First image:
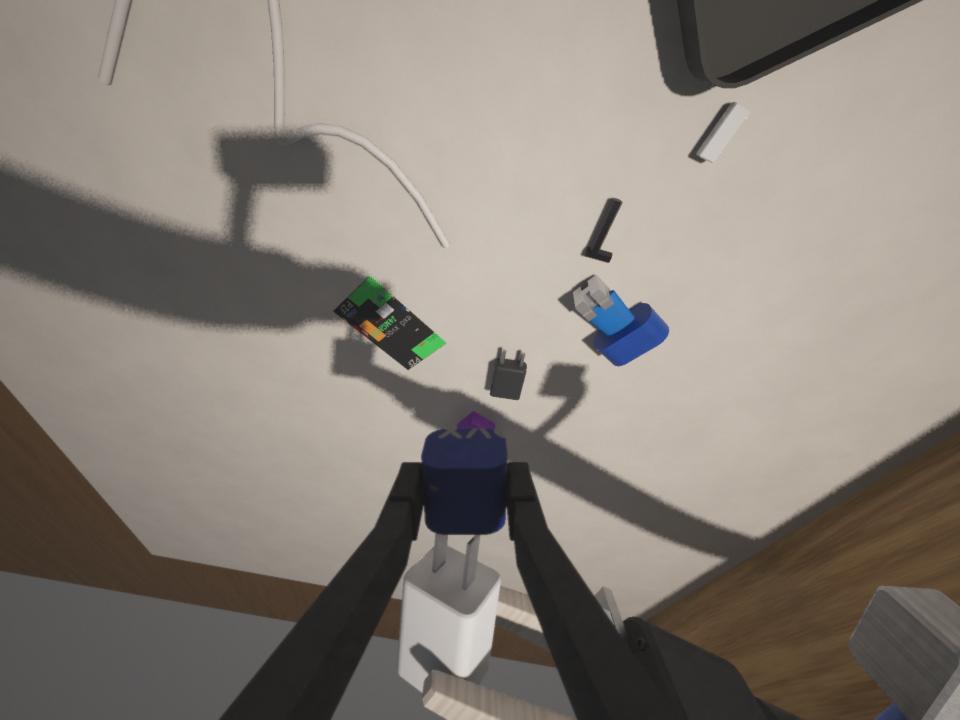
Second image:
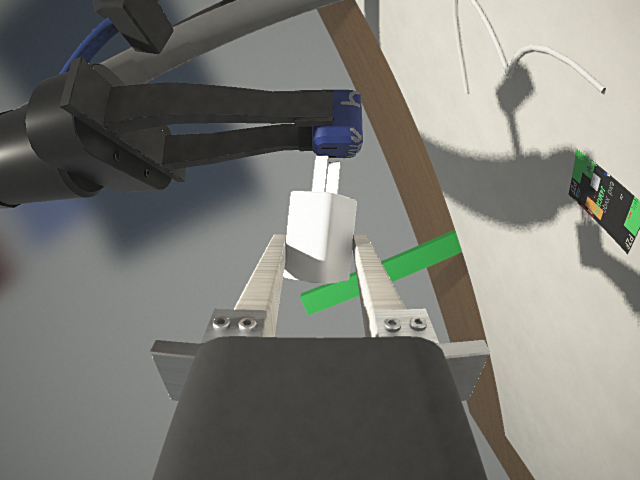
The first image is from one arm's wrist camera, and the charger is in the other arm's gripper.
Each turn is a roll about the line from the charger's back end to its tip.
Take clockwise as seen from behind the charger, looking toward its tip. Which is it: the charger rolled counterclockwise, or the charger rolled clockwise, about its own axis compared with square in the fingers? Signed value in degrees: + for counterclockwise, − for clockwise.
+31

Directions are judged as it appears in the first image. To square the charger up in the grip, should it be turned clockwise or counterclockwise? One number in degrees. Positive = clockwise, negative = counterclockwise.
-31

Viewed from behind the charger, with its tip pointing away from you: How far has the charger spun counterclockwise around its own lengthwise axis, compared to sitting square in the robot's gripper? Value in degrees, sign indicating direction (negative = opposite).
+31

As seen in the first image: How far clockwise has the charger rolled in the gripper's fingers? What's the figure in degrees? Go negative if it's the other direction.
+31
